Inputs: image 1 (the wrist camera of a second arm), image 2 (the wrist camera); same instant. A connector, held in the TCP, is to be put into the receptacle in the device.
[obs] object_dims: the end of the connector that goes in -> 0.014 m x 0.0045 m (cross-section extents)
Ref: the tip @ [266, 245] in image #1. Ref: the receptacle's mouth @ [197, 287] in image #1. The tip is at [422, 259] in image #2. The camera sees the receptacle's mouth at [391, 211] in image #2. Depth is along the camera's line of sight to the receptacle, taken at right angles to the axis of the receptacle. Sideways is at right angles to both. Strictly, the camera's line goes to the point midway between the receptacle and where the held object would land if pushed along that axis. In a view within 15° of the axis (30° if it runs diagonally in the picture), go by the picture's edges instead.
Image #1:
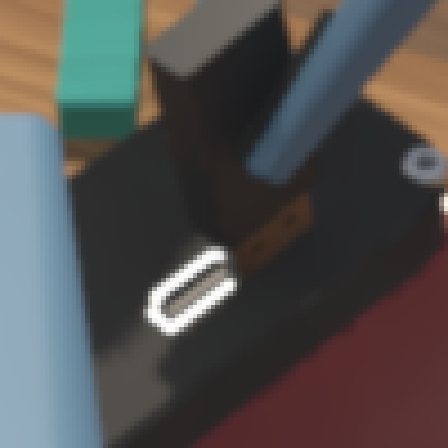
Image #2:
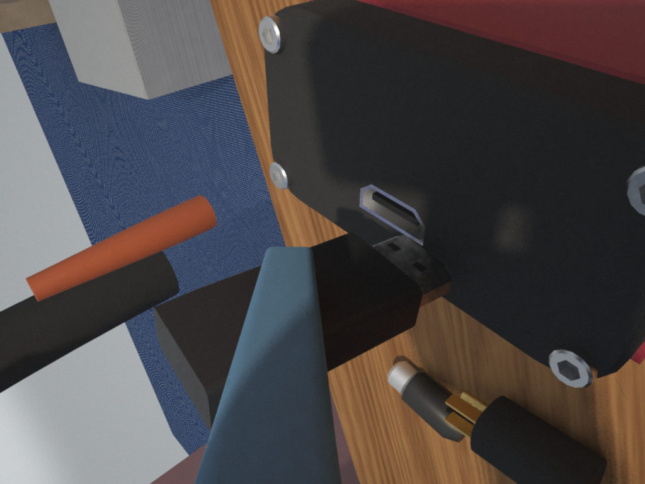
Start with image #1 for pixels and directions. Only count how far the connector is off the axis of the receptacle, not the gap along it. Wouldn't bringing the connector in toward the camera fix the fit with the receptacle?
Yes
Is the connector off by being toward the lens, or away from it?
Away from the lens, 4.5 mm.
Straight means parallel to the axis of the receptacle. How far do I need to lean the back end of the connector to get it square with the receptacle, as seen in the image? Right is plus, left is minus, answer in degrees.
8°
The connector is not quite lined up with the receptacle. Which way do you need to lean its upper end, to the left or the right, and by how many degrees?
To the right, 8°
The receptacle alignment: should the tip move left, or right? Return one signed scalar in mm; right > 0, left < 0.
-9.9
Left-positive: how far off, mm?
-9.9 mm
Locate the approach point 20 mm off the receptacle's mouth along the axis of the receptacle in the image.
[190, 191]
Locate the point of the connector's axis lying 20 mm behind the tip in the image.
[243, 150]
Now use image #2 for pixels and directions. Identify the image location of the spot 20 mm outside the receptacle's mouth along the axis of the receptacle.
[307, 258]
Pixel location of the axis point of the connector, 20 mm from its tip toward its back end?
[328, 300]
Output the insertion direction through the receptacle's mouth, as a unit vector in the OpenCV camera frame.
[0.75, -0.42, 0.51]
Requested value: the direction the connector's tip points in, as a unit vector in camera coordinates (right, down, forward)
[0.81, -0.30, 0.50]
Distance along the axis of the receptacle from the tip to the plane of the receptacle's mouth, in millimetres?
3.0 mm
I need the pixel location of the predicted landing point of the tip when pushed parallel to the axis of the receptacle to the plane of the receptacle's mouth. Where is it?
[433, 251]
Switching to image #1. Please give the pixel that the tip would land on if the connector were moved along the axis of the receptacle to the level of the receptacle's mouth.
[266, 259]
